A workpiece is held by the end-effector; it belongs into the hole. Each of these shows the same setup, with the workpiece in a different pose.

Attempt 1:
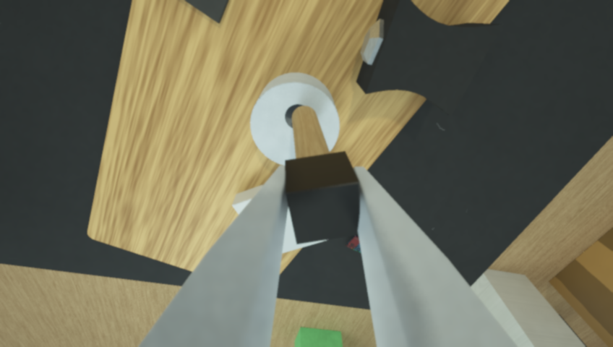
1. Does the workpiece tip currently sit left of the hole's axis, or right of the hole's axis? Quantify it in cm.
0.47 cm right

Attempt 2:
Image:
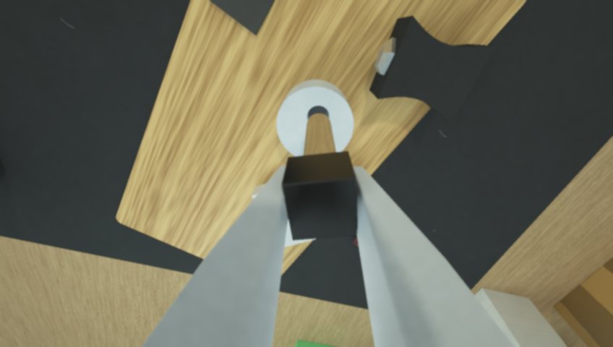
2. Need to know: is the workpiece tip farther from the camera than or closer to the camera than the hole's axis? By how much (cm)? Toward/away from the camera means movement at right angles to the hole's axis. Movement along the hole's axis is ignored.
0.21 cm closer
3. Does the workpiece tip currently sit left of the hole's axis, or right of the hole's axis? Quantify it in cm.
0.02 cm right

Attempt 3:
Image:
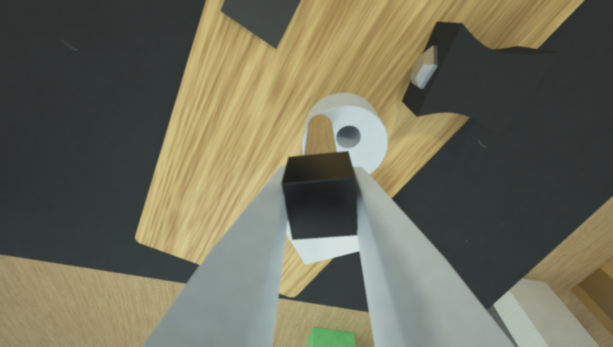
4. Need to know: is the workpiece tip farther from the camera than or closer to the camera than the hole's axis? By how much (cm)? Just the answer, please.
1.33 cm closer
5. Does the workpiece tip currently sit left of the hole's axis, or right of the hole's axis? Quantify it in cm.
1.94 cm left

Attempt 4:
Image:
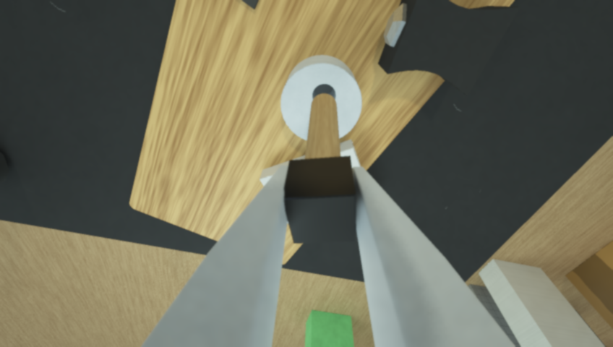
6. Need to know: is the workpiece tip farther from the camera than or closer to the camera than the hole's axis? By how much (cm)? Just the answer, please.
0.17 cm closer
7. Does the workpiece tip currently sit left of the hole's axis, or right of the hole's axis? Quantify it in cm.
0.04 cm left
